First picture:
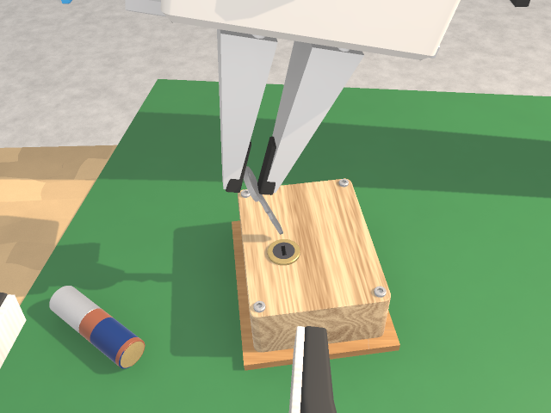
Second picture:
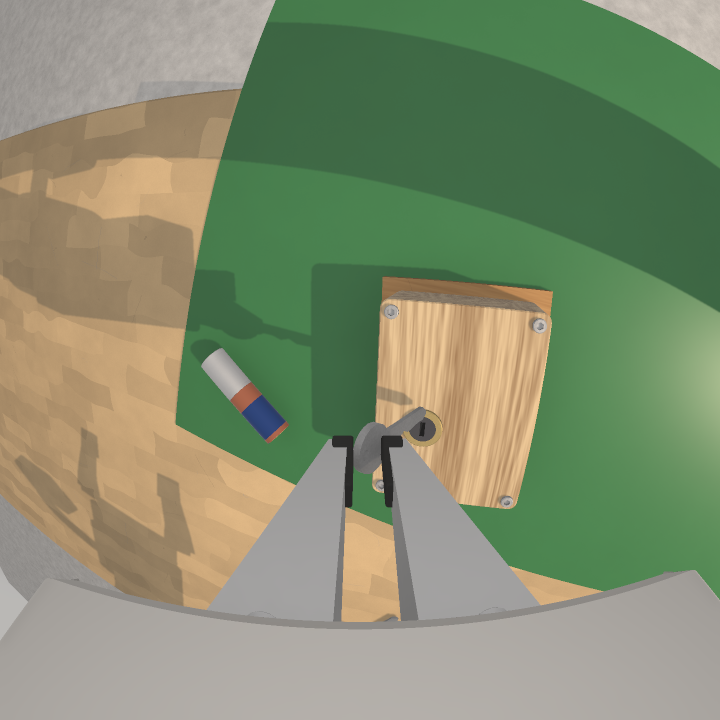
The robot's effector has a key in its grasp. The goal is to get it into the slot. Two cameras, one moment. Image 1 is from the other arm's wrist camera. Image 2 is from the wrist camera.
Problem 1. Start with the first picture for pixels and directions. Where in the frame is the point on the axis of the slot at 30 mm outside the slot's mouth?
(282, 213)
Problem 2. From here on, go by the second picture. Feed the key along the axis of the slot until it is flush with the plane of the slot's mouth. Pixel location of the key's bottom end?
(424, 408)
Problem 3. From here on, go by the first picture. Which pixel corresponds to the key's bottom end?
(281, 232)
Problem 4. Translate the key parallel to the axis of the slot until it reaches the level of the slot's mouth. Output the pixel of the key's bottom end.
(281, 237)
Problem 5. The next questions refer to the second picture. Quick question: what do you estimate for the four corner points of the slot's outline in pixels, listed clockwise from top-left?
(420, 422), (425, 422), (424, 436), (419, 435)
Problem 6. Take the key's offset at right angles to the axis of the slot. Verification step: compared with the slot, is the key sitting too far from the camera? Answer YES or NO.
NO
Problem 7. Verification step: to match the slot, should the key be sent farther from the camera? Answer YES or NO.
YES
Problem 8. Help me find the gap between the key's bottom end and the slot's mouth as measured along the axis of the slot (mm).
4 mm
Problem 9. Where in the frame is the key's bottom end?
(423, 411)
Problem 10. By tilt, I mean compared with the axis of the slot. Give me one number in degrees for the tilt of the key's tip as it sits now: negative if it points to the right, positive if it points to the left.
-20°
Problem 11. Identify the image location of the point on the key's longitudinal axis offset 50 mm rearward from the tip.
(358, 456)
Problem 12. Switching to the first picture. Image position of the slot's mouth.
(283, 250)
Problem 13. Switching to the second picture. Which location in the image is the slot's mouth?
(422, 429)
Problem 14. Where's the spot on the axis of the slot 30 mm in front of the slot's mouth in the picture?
(412, 461)
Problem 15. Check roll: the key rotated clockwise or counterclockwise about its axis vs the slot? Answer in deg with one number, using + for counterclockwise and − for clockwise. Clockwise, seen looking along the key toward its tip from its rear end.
2
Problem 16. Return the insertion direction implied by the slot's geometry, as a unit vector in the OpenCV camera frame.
[0.26, -0.27, 0.93]
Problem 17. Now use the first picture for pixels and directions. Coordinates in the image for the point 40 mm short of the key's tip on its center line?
(253, 186)
